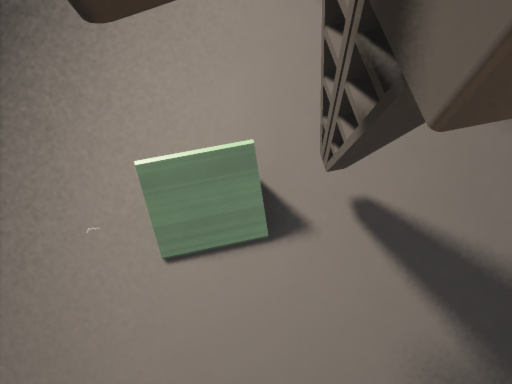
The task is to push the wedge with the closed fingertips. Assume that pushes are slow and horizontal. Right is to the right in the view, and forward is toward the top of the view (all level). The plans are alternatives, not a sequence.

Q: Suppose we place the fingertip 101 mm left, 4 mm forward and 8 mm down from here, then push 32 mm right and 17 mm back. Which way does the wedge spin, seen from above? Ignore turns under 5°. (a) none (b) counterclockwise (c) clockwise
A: b

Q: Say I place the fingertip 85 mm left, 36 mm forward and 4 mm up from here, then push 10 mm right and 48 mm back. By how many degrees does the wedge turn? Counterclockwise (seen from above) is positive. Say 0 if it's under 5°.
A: 14

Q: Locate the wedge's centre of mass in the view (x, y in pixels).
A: (205, 196)

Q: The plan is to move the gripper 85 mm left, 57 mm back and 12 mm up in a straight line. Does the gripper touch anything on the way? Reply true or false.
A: false
